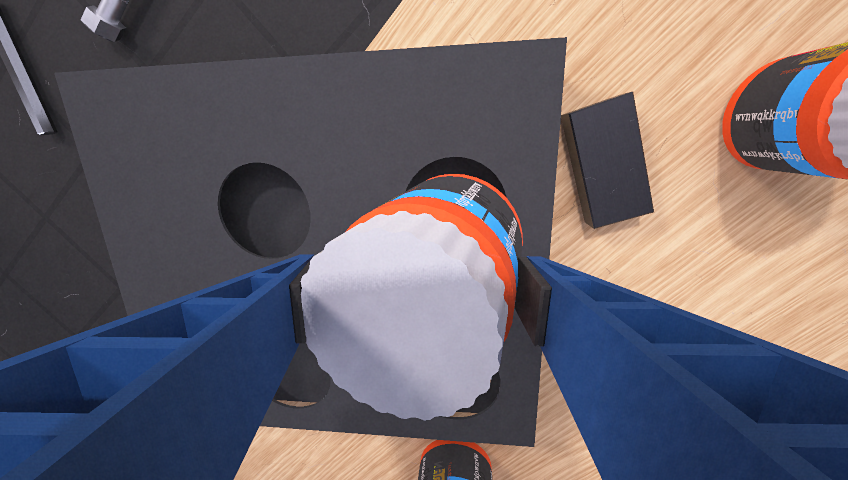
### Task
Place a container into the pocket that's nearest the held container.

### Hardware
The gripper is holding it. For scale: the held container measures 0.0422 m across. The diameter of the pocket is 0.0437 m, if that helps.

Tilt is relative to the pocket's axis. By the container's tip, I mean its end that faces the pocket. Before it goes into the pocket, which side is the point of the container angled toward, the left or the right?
It's angled toward the right.

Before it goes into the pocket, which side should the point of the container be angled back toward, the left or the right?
It should be angled back toward the left.

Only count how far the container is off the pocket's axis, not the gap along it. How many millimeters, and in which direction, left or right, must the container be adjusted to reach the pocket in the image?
2 mm, left

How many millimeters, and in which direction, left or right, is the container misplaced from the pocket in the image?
2 mm, right

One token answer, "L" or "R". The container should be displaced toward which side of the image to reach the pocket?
L

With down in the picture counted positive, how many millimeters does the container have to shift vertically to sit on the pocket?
-2 mm

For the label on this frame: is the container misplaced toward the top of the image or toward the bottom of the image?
Bottom

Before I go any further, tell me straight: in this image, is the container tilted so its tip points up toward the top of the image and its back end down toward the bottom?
Yes
